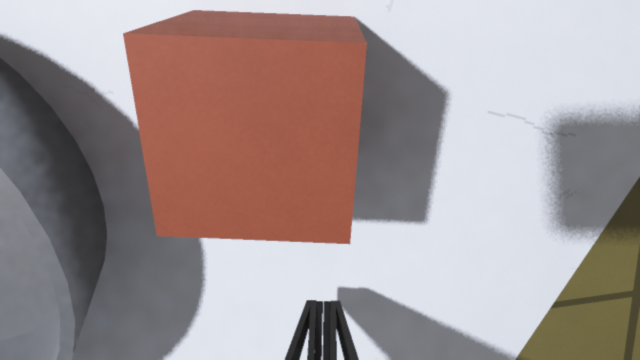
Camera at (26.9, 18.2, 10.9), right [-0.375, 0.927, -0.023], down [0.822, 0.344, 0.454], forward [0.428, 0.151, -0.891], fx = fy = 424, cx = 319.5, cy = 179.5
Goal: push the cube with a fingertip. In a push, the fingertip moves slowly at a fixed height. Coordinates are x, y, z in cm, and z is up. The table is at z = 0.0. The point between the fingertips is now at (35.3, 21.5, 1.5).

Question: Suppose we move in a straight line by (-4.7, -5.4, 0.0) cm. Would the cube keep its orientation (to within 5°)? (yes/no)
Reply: no

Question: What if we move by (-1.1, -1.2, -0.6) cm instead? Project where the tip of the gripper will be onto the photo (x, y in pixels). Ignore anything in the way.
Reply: (298, 254)

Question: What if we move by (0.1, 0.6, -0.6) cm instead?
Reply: (342, 301)
